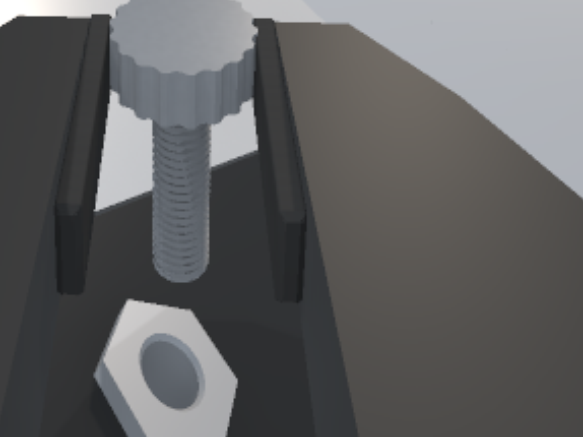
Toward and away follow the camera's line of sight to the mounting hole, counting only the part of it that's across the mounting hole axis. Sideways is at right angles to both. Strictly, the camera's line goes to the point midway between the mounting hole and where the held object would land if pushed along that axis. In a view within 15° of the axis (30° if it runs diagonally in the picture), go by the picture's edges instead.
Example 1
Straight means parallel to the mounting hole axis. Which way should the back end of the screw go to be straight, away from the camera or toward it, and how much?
Away from the camera, 13 degrees.
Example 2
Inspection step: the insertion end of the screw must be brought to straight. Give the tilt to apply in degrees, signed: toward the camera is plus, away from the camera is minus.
13°
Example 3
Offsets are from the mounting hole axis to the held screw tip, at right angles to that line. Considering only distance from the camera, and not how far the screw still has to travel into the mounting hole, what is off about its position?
It is too close to the camera
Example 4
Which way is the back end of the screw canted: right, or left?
It's canted left.
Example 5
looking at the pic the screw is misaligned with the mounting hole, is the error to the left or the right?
to the left
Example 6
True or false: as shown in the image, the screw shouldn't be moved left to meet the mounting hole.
True
